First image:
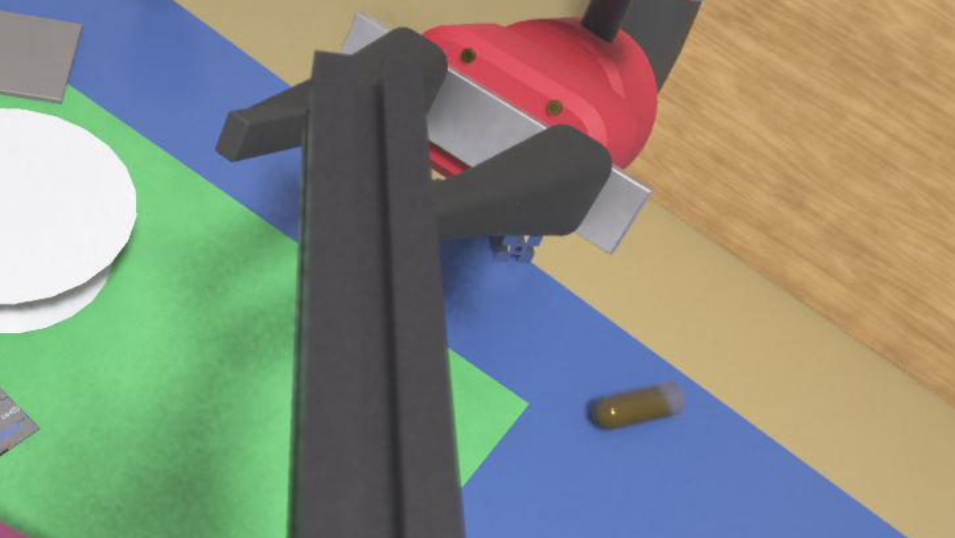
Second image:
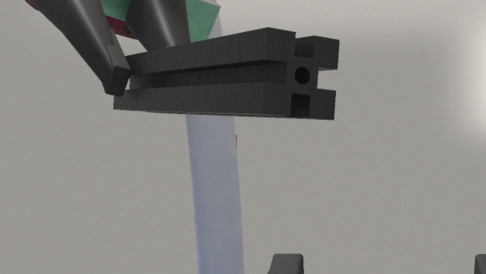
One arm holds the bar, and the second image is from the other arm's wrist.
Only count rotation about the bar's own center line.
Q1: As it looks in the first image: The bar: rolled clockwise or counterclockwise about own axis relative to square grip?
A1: Clockwise
